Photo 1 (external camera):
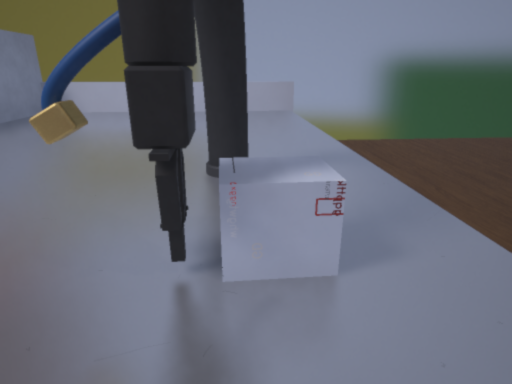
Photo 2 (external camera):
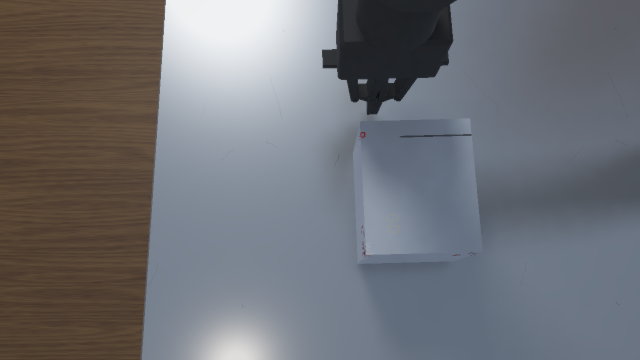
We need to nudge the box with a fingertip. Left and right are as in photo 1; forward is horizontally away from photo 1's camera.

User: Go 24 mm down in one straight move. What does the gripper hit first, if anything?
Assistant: The table
